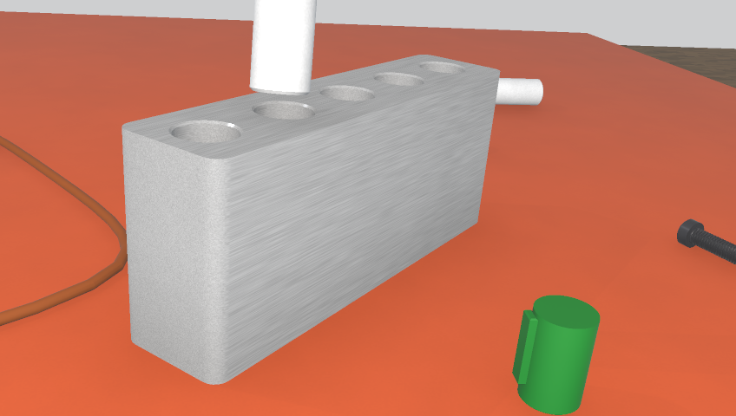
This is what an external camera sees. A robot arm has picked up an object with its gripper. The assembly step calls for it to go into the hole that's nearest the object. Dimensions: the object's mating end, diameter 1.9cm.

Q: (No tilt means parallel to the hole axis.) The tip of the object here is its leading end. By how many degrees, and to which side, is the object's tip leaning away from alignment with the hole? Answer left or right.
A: 2 degrees, left
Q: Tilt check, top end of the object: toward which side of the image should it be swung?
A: Left
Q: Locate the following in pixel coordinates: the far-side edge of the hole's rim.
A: [284, 101]
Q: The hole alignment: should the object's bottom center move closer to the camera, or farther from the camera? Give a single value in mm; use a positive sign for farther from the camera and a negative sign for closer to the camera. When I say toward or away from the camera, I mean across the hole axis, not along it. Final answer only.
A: 5.0
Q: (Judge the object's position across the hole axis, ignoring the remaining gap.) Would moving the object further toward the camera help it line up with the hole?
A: No
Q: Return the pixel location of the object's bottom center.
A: [279, 92]
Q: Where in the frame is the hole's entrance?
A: [284, 109]
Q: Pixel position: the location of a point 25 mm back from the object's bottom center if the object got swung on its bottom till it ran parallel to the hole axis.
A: [282, 11]
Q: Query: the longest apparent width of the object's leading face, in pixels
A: 54 px
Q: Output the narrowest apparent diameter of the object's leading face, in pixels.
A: 3 px
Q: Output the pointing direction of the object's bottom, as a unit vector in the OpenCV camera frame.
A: [-0.09, 0.98, 0.19]
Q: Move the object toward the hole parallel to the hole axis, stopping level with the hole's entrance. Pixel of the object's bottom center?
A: [278, 113]
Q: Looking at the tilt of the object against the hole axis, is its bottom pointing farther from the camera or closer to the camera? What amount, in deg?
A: Closer, 11°
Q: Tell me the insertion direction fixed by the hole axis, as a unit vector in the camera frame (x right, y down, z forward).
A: [-0.08, 0.92, 0.39]
